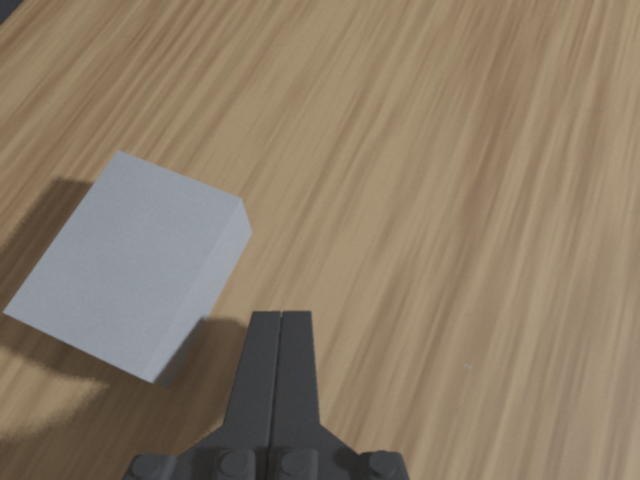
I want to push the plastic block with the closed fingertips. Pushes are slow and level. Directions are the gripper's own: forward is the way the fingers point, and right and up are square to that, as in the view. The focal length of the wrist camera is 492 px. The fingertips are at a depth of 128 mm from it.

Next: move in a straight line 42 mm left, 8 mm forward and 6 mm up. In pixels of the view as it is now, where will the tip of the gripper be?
(126, 299)

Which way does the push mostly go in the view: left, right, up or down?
left

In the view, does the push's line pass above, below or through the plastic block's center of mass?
Below it

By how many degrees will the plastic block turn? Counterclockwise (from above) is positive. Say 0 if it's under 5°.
-34
